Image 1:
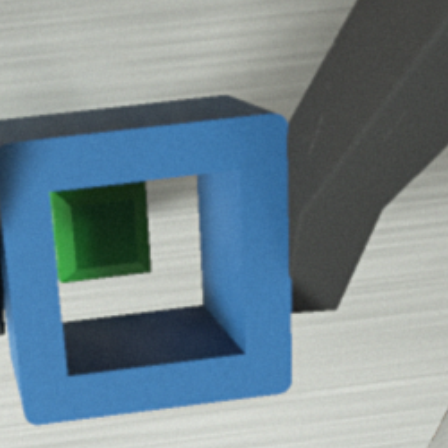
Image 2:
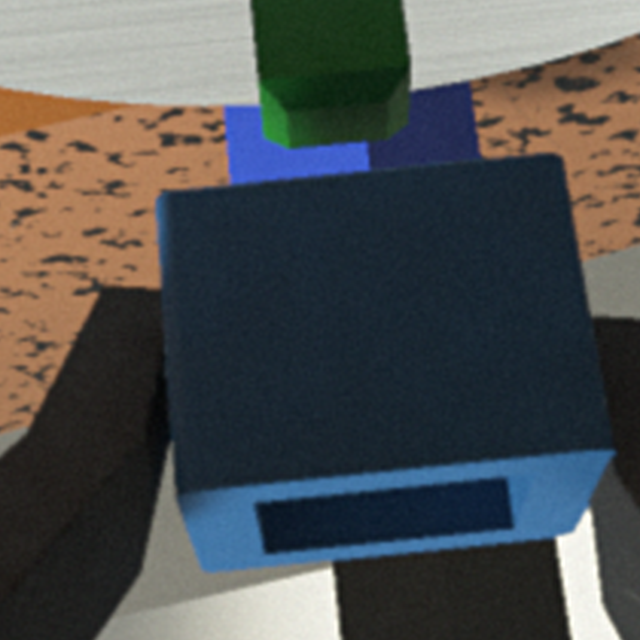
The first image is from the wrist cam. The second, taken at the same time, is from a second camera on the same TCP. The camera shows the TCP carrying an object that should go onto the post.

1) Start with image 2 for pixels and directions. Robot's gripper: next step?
It's lined up and straight, so guide it straight on.
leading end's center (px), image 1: [119, 235]
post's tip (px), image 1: [104, 234]
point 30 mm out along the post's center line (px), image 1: [146, 293]
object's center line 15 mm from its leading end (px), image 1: [141, 263]
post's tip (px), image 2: [338, 126]
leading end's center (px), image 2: [358, 237]
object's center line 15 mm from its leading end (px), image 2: [382, 436]
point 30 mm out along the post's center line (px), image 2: [383, 517]
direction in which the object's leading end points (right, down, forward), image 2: [-0.09, -0.88, 0.47]
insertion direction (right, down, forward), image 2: [-0.09, -0.88, 0.47]
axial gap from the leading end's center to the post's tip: 0.010 m
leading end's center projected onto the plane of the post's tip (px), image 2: [344, 117]
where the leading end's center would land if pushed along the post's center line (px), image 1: [107, 220]
